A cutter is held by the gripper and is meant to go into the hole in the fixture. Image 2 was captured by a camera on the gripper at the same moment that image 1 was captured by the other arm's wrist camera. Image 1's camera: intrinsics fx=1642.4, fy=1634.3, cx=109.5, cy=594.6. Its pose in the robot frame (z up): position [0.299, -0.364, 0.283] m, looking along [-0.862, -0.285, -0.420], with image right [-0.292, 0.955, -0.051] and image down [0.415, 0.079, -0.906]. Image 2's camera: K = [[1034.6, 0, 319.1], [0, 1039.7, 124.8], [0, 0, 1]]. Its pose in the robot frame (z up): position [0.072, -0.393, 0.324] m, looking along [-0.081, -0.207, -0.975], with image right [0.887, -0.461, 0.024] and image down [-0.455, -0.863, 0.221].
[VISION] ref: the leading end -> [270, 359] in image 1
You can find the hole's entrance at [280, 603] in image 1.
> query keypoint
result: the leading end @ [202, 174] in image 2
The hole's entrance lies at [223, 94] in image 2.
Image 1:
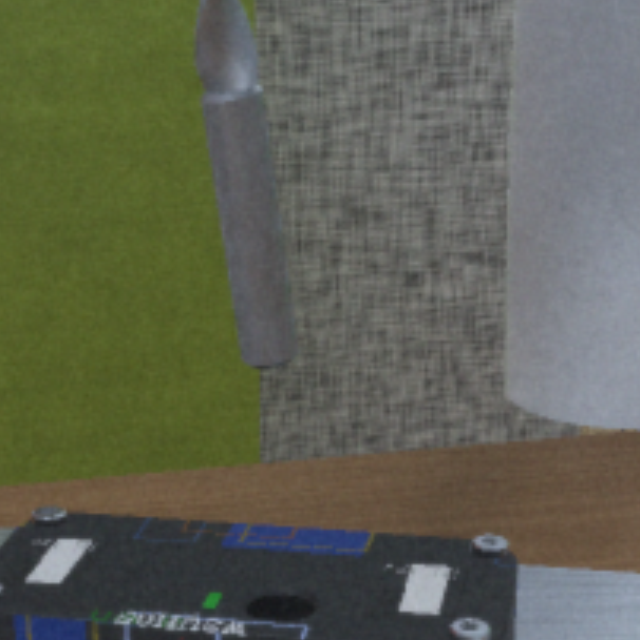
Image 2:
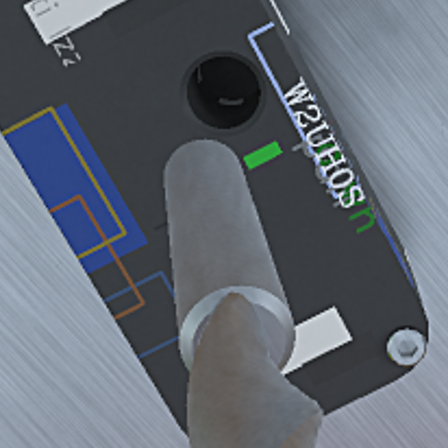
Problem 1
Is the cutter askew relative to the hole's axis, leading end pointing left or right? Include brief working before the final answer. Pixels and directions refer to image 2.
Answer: Leading end at [202, 174]
50 mm back along its center line: [247, 383]
If it were straight, that would be at [143, 361]
The difference has a component of 102.5 px right
At about 13.83 px/mm, that's 102.5 / 13.83 = 7.4 mm
Its rear end leans asin(7.4 / 50) = 9° that way, so its leading end points left
Answer: left
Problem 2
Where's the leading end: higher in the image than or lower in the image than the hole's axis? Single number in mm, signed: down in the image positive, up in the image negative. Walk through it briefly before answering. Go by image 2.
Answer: Leading end at [202, 174], hole at [223, 94]
Gap along the axis ≈ 43.7 mm
Pushed straight in, it lands at [226, 101]
Its miss has a component of 7.2 px down in the image
Scale that way ≈ 6.16 px/mm
Offset = 7.2 / 6.16 = 1.2 mm
Answer: +1.2
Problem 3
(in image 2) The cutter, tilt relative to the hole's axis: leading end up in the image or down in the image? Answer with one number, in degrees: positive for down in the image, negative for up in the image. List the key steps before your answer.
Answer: Leading end at [202, 174]
50 mm back along its center line: [247, 383]
If it were straight, that would be at [143, 361]
The difference has a component of 26.9 px down in the image
At about 12.79 px/mm, that's 26.9 / 12.79 = 2.1 mm
Its rear end leans asin(2.1 / 50) = 2° that way, so its leading end points up in the image
Answer: -2
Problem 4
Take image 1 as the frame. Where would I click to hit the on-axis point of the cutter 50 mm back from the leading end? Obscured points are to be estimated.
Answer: [224, 45]
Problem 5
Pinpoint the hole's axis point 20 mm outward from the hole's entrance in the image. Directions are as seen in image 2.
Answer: [213, 121]
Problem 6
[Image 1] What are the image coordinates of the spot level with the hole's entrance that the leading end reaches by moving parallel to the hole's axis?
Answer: [273, 602]
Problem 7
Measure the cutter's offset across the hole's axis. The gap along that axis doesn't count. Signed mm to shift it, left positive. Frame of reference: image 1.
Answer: -1.2 mm
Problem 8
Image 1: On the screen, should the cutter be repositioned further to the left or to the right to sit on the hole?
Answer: It should be repositioned further to the right.
